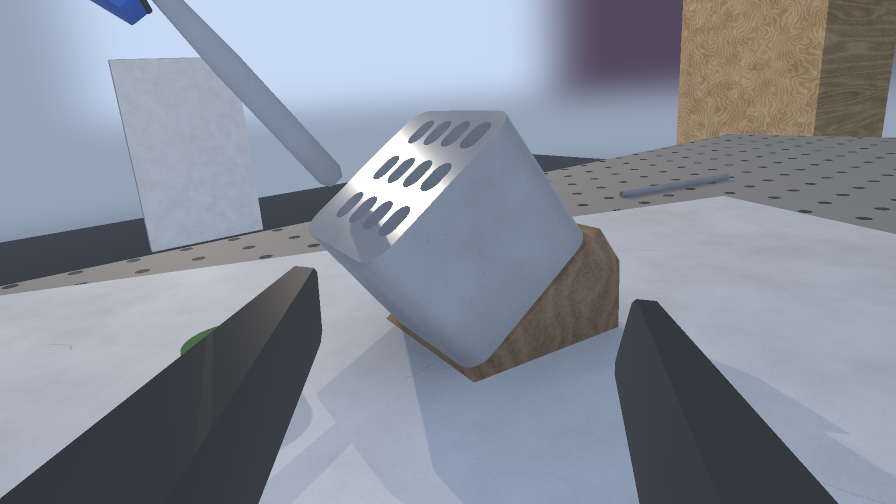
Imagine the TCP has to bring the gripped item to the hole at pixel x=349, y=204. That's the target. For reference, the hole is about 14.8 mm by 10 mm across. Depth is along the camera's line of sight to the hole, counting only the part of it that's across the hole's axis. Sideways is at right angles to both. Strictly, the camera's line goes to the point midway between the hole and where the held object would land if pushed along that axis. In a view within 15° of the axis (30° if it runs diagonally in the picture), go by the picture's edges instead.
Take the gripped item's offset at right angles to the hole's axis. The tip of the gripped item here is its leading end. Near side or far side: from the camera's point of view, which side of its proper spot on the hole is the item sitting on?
Far side

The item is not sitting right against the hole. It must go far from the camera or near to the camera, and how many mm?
Near to the camera, by 8.9 mm.

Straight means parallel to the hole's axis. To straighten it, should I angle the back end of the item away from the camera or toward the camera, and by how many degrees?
Toward the camera, 7.6 degrees

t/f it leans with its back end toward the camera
false

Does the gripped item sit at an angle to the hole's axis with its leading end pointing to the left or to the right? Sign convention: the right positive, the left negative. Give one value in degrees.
0.7

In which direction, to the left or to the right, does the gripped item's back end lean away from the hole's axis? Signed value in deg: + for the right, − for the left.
-0.7

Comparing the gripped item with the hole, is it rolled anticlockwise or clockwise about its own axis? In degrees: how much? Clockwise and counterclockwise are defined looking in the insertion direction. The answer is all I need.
3.4 deg clockwise
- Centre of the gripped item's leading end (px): (336, 181)
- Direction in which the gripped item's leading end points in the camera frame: [0.61, 0.69, 0.39]
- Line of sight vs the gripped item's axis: 79.5 deg
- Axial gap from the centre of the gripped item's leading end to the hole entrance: 8.3 mm
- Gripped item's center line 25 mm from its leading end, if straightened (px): (295, 136)
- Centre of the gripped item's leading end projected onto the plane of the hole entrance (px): (349, 195)
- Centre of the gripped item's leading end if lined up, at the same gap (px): (336, 190)
